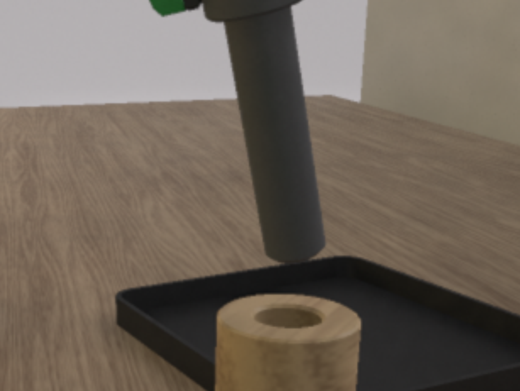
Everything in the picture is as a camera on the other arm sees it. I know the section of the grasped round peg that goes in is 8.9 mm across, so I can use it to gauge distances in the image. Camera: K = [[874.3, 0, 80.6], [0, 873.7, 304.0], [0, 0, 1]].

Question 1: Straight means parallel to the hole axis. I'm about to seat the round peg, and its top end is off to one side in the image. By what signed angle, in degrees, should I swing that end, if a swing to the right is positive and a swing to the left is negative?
10.8°
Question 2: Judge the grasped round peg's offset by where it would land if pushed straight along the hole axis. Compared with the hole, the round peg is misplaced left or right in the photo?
Right
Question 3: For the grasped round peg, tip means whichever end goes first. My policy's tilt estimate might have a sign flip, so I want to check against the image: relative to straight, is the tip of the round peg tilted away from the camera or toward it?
The tip is tilted away from the camera.
